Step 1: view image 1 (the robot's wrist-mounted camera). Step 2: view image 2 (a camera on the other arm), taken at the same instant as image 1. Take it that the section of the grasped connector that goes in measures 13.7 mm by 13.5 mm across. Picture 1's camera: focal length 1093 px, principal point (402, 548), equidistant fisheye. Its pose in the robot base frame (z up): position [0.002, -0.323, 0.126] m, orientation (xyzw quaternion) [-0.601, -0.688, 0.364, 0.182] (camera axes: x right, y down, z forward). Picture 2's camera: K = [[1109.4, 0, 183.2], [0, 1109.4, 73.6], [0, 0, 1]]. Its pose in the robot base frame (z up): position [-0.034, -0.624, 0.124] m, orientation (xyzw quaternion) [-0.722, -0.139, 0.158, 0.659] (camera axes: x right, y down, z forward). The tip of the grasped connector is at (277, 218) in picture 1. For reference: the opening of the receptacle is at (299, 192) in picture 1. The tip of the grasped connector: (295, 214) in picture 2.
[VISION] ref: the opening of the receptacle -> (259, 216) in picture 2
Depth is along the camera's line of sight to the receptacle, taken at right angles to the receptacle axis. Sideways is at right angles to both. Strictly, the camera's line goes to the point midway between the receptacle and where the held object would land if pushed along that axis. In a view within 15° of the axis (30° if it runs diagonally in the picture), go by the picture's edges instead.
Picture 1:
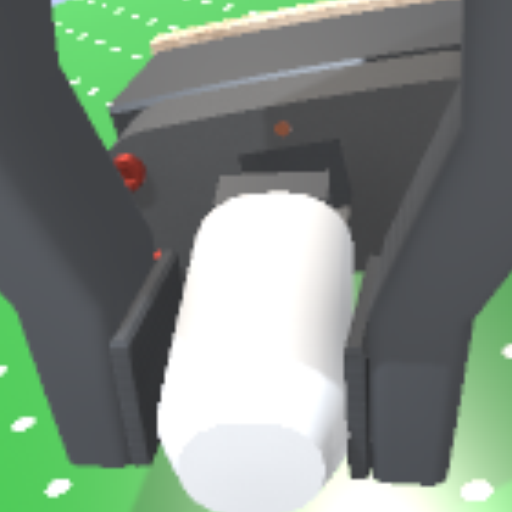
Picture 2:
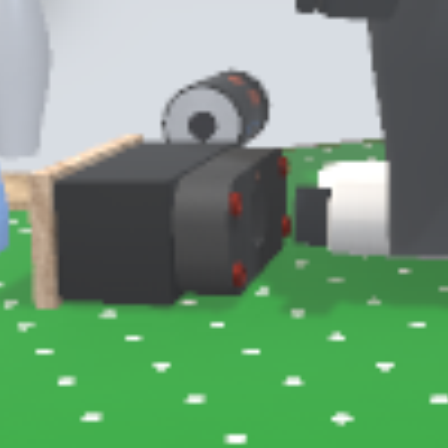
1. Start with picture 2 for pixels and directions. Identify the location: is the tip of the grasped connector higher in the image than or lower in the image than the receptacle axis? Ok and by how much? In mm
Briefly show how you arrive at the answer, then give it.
Tip at (295, 214), receptacle at (259, 216)
Gap along the axis ≈ 9.2 mm
Pushed straight in, it lands at (257, 213)
Its miss has a component of 2.7 px up in the image
Scale that way ≈ 4.2 px/mm
Offset = 2.7 / 4.2 = 0.6 mm
=> 0.6 mm higher
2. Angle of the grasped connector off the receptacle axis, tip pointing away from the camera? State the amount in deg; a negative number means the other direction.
-8
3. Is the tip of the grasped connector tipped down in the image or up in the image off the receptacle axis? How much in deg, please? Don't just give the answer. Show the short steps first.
Tip at (295, 214)
20 mm back along its center line: (381, 219)
If it were straight, that would be at (381, 216)
The difference has a component of 3.3 px down in the image
At about 4.34 px/mm, that's 3.3 / 4.34 = 0.8 mm
Its back end leans asin(0.8 / 20) = 2° that way, so its tip points up in the image
=> 2° up
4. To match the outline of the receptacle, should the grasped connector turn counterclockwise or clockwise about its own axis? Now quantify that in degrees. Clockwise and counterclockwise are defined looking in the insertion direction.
11° counterclockwise
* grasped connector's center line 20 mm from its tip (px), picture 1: (268, 302)
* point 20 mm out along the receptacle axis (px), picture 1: (270, 262)
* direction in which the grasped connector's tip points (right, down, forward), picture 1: [-0.04, -0.72, 0.69]
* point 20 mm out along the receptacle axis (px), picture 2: (342, 218)
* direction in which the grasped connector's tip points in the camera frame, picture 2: [-0.98, -0.04, 0.18]
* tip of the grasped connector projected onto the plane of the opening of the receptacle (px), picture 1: (290, 187)
